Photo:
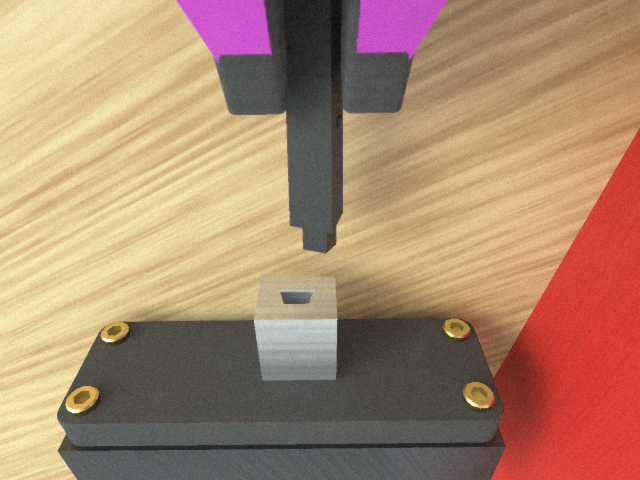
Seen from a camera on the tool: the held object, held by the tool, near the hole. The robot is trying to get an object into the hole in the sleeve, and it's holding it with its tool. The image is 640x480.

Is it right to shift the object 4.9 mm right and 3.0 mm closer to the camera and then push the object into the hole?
Not yet. That move goes the wrong way. Twist the object 18° counterclockwise, as seen from its back end. Move the object 4.9 mm left and 3.0 mm closer to the camera. Then slide it straight in.
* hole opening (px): [296, 297]
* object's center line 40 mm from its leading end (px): [314, 46]
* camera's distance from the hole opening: 9.9 cm
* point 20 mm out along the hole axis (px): [292, 222]
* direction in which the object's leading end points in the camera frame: [0.01, 0.81, 0.59]
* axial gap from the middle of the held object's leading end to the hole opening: 11.5 mm
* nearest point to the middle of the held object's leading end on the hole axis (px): [294, 256]
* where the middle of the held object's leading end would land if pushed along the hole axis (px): [318, 287]
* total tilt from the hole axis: 0°
